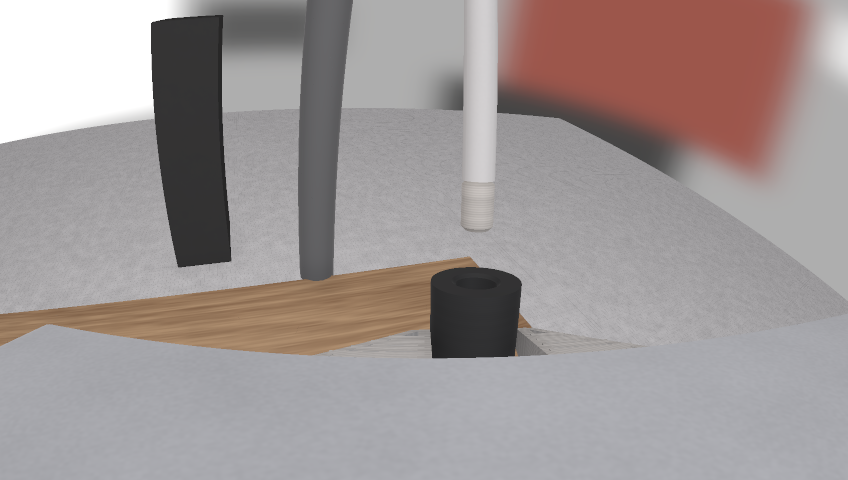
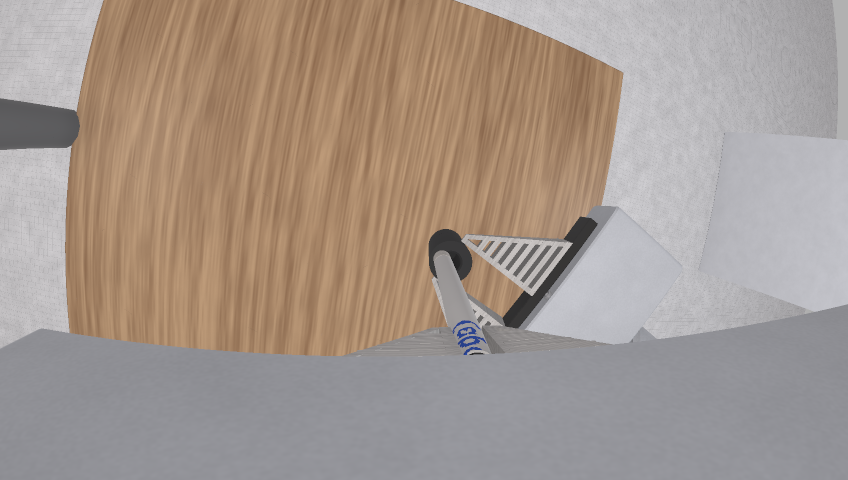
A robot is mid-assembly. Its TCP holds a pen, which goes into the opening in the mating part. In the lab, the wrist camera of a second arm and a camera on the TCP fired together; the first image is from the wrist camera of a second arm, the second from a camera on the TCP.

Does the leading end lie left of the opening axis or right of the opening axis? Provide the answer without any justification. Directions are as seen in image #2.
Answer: Left
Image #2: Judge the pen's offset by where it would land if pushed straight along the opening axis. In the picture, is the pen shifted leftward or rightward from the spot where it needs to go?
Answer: It's shifted leftward.
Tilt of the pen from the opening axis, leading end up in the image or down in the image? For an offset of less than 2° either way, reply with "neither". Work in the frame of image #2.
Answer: neither
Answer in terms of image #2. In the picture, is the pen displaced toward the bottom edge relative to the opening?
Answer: No
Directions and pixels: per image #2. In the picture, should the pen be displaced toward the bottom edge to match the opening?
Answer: Yes
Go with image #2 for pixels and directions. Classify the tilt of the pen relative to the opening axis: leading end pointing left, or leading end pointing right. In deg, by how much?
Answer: Left, 2°
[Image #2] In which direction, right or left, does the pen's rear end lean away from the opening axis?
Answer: Right
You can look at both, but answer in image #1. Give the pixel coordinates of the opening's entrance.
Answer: (476, 280)
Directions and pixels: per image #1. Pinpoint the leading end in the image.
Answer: (476, 229)
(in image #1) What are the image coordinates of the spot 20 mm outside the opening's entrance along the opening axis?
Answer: (479, 199)
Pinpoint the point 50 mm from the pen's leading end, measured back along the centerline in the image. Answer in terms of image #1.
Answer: (480, 29)
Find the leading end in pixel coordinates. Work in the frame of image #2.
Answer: (441, 258)
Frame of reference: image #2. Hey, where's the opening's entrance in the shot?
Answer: (450, 262)
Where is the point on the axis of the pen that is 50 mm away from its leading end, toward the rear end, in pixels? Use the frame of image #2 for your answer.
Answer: (450, 286)
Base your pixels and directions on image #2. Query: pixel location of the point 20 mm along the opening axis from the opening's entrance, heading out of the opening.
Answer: (453, 270)
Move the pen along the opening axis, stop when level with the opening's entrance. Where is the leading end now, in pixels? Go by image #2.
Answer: (440, 254)
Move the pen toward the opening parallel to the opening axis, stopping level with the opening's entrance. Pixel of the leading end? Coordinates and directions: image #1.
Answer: (474, 272)
